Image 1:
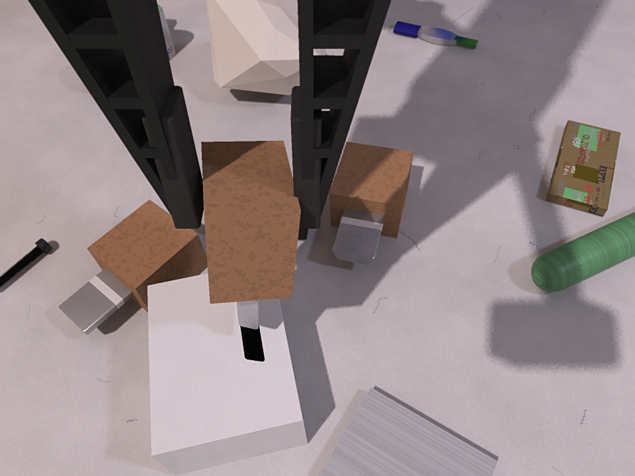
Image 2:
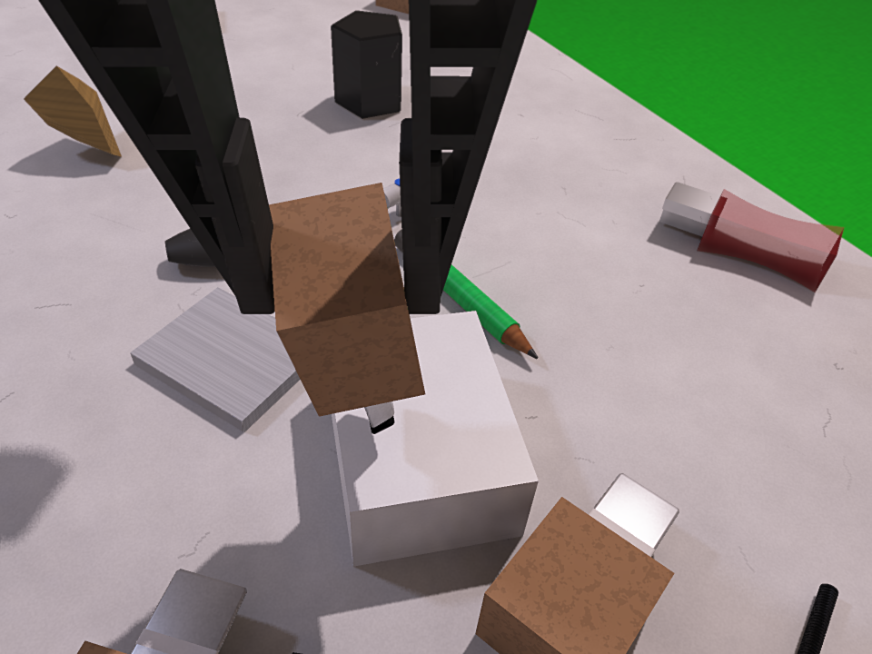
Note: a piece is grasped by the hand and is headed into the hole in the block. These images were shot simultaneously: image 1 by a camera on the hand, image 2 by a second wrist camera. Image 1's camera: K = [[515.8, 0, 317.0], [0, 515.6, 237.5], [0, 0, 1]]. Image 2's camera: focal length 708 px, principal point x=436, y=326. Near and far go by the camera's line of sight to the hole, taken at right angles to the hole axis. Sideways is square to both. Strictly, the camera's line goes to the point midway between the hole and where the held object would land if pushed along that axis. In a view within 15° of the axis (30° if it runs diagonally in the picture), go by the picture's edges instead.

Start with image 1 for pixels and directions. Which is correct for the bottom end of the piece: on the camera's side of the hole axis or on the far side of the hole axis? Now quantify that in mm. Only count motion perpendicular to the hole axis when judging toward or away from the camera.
far side, 5.8 mm

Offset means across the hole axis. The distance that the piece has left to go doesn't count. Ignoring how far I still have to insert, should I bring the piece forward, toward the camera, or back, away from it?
I should bring it forward.

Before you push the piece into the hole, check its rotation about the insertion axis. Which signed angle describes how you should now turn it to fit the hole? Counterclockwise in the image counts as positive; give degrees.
+2°

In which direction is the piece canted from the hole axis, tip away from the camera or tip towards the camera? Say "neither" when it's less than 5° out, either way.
towards

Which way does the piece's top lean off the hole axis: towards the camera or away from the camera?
away

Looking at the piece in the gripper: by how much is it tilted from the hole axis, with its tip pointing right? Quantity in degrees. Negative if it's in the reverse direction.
-11

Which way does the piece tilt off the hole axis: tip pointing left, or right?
left

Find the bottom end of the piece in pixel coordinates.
x=246, y=309

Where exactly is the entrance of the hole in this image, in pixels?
x=251, y=338

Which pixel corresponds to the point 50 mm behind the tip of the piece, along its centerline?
x=247, y=202

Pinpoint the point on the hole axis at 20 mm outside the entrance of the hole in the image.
x=243, y=313

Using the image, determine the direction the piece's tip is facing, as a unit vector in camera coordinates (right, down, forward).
[-0.10, 0.73, 0.68]

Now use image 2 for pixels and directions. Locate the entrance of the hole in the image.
x=378, y=405

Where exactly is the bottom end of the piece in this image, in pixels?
x=379, y=394

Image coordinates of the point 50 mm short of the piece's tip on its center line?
x=343, y=283

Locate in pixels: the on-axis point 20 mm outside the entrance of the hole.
x=378, y=358

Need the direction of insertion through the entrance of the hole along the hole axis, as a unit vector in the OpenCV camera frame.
[-0.05, 0.71, 0.71]

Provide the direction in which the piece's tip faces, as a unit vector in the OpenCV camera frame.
[0.09, 0.56, 0.82]

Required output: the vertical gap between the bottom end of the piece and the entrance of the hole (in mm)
12.0 mm

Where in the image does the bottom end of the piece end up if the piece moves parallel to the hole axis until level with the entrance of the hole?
x=379, y=421

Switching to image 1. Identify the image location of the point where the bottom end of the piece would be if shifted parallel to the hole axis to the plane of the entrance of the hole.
x=251, y=324

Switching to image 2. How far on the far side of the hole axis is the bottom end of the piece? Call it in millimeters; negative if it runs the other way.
-6.0

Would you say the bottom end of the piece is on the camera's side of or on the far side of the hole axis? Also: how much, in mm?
camera's side, 6.0 mm

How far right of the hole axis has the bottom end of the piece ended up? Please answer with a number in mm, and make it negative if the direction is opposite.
0.2
